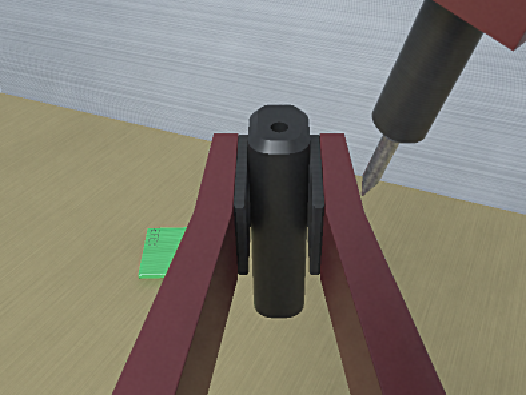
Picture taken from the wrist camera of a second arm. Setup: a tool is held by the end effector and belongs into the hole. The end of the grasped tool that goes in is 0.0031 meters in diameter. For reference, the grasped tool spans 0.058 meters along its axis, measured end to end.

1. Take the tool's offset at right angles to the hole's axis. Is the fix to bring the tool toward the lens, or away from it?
Away from the lens, 20.7 mm.
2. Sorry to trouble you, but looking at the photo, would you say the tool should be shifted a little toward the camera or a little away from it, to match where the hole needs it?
away
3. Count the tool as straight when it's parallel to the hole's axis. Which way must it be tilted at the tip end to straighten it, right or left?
right
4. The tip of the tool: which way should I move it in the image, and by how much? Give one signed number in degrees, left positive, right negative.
-13.9°
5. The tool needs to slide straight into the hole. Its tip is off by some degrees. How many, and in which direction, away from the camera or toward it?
8.3 degrees, away from the camera.
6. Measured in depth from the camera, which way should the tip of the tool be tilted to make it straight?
Toward the camera
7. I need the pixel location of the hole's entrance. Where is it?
(279, 127)
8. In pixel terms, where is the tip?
(362, 195)
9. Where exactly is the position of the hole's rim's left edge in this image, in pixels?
(270, 126)
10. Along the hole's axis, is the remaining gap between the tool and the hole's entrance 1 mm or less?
yes
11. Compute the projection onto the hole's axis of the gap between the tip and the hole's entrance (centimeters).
0.02 cm
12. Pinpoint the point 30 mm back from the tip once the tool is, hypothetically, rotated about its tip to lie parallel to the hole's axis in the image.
(377, 46)
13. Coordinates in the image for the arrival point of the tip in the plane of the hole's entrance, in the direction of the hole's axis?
(362, 196)
